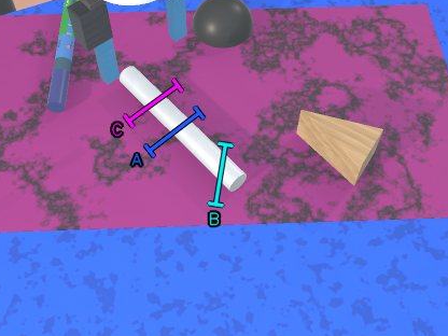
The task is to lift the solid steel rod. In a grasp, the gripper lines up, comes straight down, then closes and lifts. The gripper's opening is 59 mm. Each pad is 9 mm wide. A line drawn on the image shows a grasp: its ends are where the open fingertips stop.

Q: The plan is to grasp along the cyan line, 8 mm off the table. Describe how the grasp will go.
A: It swings in the fingers, since they grip too far from its center of mass.
